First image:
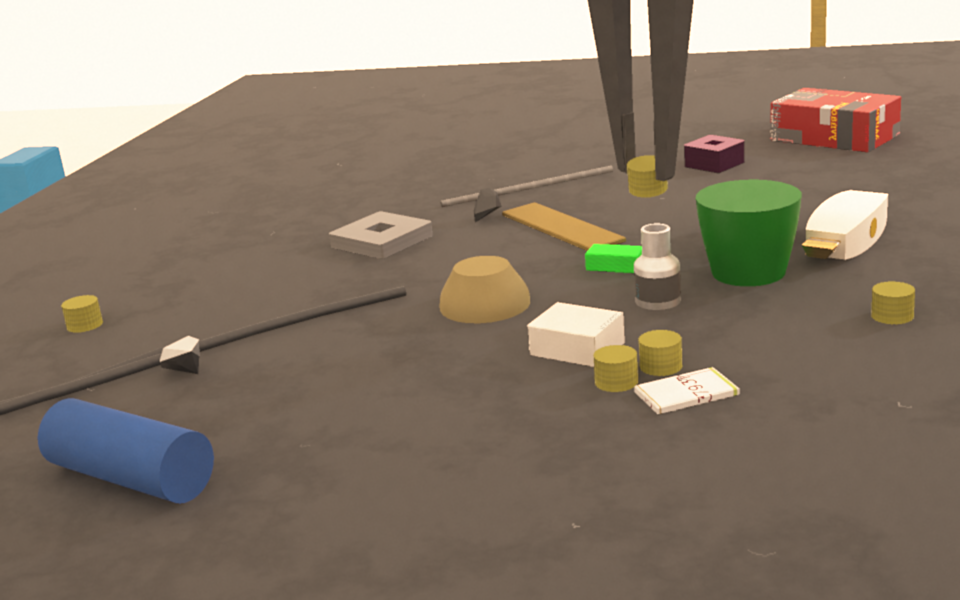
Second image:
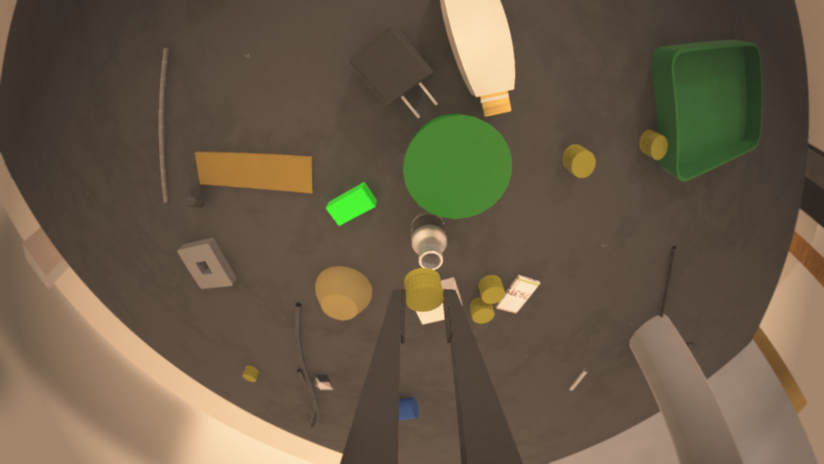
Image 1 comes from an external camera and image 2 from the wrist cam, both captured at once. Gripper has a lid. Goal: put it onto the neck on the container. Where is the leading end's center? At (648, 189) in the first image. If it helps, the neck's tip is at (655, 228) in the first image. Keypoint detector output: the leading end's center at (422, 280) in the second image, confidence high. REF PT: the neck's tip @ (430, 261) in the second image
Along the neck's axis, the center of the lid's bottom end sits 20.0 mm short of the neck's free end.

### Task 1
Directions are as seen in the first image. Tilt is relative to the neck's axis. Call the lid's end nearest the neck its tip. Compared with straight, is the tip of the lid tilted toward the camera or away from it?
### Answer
The tip is tilted 8.1° away from the camera.
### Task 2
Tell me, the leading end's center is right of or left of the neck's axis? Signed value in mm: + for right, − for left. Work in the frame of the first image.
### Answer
-2.9
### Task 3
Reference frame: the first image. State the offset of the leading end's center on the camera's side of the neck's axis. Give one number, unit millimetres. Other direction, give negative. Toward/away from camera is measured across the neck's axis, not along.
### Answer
-5.6
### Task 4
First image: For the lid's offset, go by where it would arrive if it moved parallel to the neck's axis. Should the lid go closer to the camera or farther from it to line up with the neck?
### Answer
Closer
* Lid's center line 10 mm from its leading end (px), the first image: (647, 171)
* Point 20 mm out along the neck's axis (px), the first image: (654, 192)
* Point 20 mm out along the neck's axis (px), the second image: (432, 282)
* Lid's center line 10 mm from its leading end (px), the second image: (424, 294)
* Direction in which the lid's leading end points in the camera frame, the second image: [-0.08, -0.63, 0.78]
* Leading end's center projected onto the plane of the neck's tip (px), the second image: (421, 258)
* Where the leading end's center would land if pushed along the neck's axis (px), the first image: (649, 224)
